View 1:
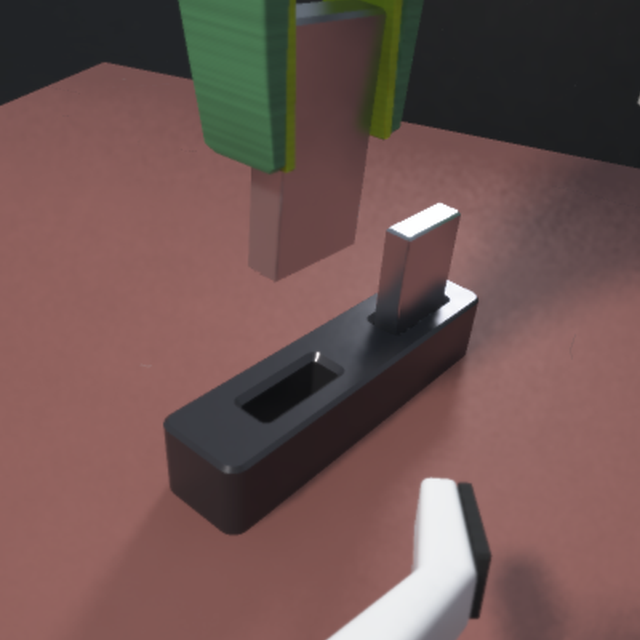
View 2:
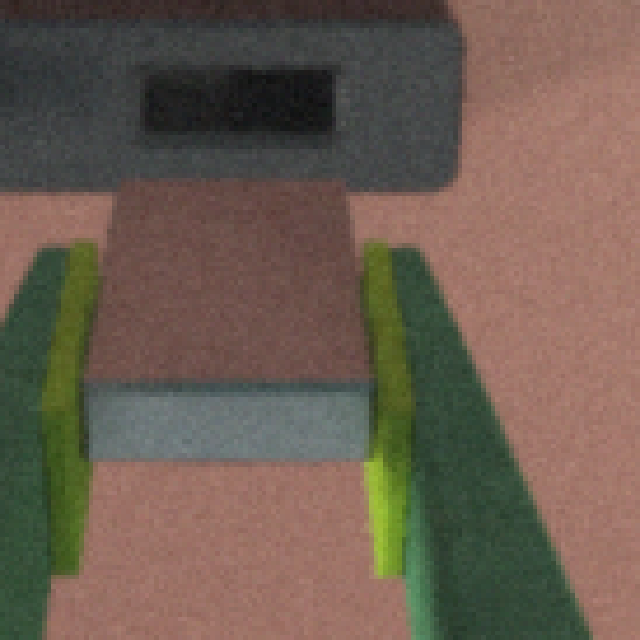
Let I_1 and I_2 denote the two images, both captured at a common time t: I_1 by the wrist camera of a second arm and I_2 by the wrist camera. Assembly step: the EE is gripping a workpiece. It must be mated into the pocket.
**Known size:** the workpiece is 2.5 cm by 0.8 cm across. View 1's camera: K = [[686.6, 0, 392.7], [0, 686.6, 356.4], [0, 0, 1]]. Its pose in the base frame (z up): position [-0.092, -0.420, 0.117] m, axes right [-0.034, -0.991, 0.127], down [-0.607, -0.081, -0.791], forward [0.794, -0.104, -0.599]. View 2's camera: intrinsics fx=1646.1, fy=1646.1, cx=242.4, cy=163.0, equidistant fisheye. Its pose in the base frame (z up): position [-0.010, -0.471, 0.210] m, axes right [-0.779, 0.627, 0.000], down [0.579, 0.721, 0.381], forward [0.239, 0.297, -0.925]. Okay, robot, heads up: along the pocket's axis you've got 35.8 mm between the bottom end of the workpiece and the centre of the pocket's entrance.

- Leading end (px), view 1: [303, 257]
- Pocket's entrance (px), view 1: [291, 385]
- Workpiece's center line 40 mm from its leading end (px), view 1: [321, 60]
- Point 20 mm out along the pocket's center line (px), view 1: [295, 317]
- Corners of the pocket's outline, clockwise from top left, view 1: [239, 401], [313, 355], [339, 370], [266, 419]
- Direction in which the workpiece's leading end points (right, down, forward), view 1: [-0.16, 0.77, 0.61]
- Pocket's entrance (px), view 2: [237, 105]
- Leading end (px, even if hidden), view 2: [232, 210]
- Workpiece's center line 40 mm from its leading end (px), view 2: [228, 379]
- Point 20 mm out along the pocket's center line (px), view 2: [236, 164]
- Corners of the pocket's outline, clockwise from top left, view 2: [137, 74], [337, 74], [335, 137], [139, 137]
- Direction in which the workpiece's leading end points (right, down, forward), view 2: [0.00, -0.35, 0.94]
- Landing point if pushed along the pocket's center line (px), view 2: [233, 98]
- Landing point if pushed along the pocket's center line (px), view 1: [296, 386]

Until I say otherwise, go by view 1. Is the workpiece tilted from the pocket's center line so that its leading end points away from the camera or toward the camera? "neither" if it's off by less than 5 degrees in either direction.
neither

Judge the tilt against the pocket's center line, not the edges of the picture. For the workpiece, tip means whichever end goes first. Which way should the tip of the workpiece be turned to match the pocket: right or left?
Right

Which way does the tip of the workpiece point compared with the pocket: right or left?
Left
